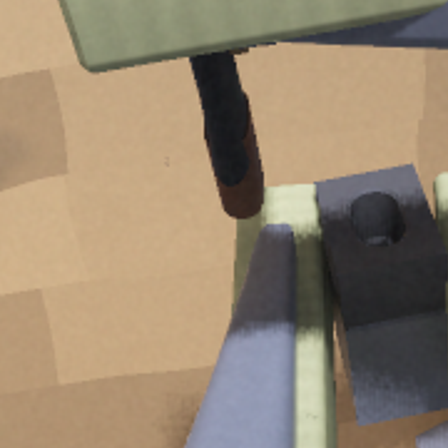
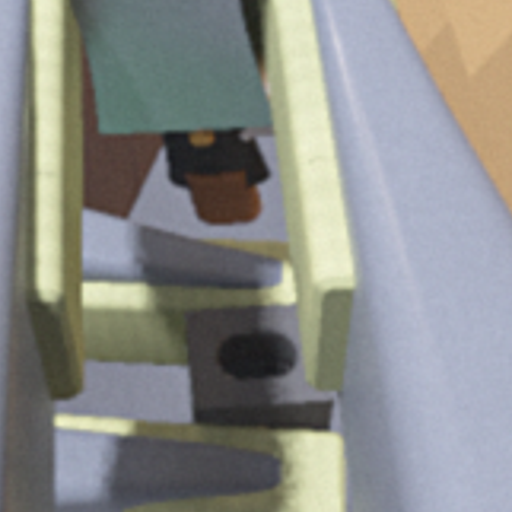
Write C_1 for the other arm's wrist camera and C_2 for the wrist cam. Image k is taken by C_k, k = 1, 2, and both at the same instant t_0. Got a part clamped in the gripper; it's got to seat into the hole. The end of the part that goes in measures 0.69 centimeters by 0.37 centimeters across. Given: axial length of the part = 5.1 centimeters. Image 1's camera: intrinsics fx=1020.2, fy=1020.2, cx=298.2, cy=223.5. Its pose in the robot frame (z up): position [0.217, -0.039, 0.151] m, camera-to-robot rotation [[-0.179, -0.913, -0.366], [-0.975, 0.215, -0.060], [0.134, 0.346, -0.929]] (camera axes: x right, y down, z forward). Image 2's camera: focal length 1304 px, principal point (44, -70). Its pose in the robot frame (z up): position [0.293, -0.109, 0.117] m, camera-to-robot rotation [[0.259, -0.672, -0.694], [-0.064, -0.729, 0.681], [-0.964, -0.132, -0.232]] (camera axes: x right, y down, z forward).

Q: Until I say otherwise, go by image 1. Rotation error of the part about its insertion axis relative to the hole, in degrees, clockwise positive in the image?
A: +8

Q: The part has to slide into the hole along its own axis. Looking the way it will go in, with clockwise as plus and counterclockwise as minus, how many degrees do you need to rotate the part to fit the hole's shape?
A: -8°

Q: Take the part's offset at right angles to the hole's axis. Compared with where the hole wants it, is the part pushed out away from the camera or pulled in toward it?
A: Pulled in

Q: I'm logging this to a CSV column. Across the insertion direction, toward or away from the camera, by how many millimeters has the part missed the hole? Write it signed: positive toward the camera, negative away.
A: 2.1

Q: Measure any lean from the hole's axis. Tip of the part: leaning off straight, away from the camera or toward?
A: Away

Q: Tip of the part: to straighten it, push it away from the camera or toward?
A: Toward

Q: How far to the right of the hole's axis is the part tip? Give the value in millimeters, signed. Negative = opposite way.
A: -11.9

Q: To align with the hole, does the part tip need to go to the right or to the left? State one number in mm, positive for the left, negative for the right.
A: -11.9
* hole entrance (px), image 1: (377, 215)
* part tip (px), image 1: (243, 190)
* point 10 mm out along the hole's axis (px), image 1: (369, 133)
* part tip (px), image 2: (228, 209)
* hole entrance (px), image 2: (257, 353)
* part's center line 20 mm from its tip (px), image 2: (196, 96)
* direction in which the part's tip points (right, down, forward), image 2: [0.25, 0.66, 0.71]
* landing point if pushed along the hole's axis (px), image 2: (228, 245)
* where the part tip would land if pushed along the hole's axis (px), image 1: (255, 249)

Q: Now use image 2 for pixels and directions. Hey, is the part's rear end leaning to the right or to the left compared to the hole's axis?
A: left
